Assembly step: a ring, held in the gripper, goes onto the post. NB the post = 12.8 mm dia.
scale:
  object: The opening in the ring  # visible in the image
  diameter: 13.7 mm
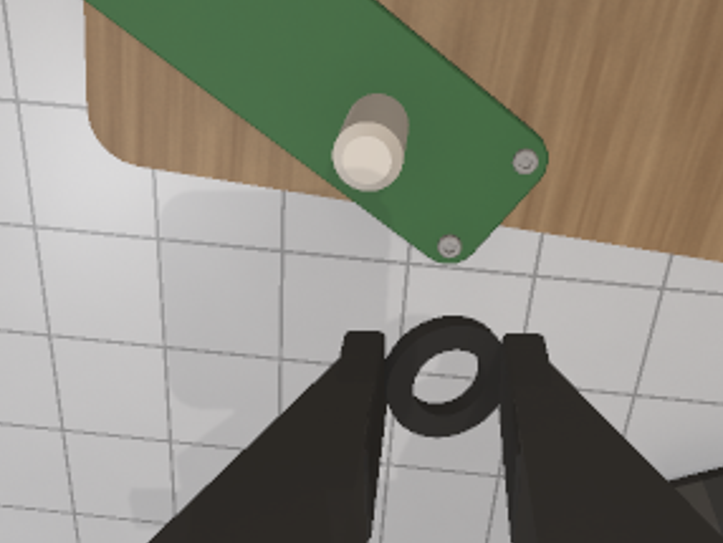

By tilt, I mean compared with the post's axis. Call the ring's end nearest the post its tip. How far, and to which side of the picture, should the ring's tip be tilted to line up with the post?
18.6° to the right

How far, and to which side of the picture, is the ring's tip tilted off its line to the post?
18.6° to the left

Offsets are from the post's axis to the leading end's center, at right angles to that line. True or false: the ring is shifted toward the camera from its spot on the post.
False

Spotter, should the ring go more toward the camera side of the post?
Yes

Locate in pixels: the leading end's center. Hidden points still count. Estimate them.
(442, 371)

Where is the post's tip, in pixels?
(366, 160)

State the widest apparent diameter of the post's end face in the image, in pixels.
49 px

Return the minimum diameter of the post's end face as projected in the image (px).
47 px

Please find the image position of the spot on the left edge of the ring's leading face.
(381, 374)

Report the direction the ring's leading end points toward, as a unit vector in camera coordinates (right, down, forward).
[-0.25, -0.46, 0.85]

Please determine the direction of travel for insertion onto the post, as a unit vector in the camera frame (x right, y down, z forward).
[0.07, -0.47, 0.88]

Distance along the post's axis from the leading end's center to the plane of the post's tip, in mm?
12.9 mm

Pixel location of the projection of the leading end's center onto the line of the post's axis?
(359, 183)

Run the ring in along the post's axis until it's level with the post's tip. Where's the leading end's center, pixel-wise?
(443, 337)
